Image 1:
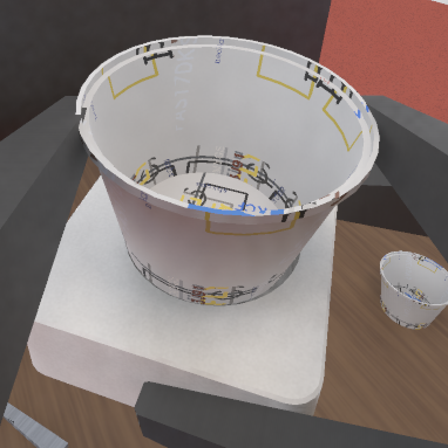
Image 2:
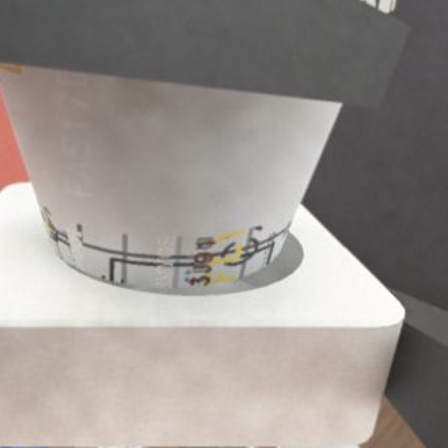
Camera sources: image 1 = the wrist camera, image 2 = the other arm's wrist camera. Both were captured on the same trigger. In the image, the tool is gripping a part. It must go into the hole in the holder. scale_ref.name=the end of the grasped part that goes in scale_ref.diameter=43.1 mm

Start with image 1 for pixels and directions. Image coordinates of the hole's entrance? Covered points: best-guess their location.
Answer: (212, 228)
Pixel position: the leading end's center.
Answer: (208, 229)
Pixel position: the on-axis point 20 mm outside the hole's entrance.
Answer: (216, 170)
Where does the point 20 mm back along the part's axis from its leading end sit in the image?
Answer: (216, 173)
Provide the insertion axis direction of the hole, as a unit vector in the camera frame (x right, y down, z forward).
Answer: [-0.01, 0.85, 0.53]
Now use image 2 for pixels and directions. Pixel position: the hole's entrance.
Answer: (175, 239)
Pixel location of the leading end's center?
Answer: (163, 229)
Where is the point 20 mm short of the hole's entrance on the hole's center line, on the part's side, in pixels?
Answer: (182, 132)
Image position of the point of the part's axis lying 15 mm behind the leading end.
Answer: (166, 152)
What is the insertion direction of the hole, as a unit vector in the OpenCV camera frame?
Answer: [0.00, 0.90, 0.43]
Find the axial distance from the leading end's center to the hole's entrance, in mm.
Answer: 1.7 mm
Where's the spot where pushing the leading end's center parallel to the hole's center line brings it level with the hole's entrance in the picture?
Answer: (163, 237)
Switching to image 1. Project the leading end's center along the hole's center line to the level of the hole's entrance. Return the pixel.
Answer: (208, 234)
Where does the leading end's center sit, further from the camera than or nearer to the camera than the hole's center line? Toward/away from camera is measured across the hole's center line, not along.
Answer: nearer
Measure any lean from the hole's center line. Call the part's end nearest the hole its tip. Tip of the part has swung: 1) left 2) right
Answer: 1
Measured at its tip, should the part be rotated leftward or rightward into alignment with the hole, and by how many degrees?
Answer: Rightward, 3°
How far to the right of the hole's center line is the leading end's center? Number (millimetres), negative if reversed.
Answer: -1.0
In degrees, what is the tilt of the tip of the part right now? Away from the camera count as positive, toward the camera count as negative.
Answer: +2°
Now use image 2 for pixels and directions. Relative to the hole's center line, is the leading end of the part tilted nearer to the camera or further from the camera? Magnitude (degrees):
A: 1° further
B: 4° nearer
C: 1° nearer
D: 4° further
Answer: D
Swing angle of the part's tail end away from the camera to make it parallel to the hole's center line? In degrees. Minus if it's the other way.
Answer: 4
